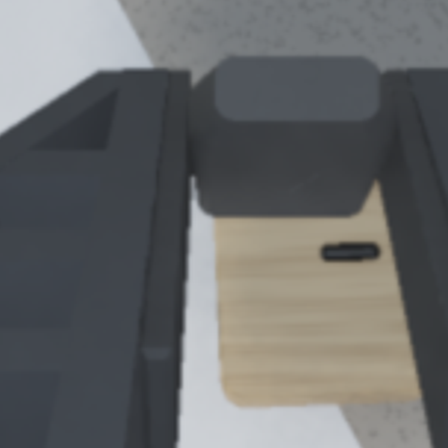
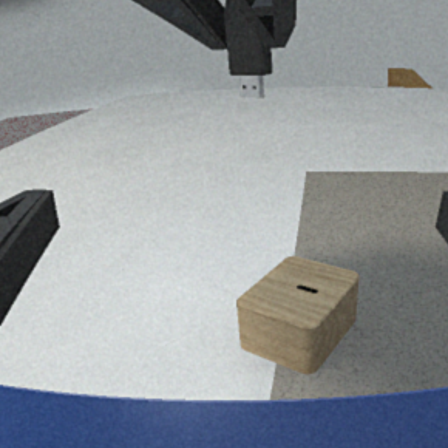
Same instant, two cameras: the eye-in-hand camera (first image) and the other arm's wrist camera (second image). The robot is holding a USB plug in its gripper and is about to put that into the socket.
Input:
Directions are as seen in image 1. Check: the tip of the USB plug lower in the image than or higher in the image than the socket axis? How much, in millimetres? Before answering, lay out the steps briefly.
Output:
Bottom at (277, 204), socket at (350, 251)
Gap along the axis ≈ 67.4 mm
Pushed straight in, it lands at (259, 309)
Its miss has a component of 57.8 px down in the image
Scale that way ≈ 7.21 px/mm
Offset = 57.8 / 7.21 = 8.0 mm
=> Lower, 8.0 mm
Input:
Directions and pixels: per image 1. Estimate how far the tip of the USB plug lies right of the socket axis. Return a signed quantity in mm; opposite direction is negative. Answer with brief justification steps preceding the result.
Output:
Bottom at (277, 204), socket at (350, 251)
Gap along the axis ≈ 67.4 mm
Pushed straight in, it lands at (259, 309)
Its miss has a component of 91.4 px left
Scale that way ≈ 7.25 px/mm
Offset = 91.4 / 7.25 = 12.6 mm
=> -12.6
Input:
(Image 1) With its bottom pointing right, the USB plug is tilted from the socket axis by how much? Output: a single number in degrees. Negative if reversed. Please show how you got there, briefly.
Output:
Bottom at (277, 204)
30 mm back along its center line: (294, 101)
If it were straight, that would be at (294, 101)
The difference has a component of 0.0 px left
At about 15.96 px/mm, that's 0.0 / 15.96 = 0.0 mm
Its top leans asin(0.0 / 30) = 0° that way
=> 0
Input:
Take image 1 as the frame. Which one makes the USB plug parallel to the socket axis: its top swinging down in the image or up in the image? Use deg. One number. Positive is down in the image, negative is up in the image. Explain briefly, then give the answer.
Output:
Bottom at (277, 204)
30 mm back along its center line: (294, 101)
If it were straight, that would be at (294, 101)
The difference has a component of 0.0 px down in the image
At about 15.27 px/mm, that's 0.0 / 15.27 = 0.0 mm
Its top leans asin(0.0 / 30) = 0° that way
=> 0
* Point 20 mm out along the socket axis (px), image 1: (365, 223)
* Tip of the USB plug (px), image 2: (252, 97)
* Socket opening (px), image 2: (307, 289)
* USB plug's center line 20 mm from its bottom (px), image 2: (247, 30)
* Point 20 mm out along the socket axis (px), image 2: (307, 238)
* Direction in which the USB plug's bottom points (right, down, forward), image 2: [0.08, 0.91, 0.40]
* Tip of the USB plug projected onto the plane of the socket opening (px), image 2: (265, 289)
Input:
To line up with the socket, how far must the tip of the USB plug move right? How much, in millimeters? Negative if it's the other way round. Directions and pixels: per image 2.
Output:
14.9
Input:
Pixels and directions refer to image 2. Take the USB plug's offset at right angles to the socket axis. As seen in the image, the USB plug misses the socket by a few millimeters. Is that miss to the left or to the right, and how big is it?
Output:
To the left, 14.9 mm
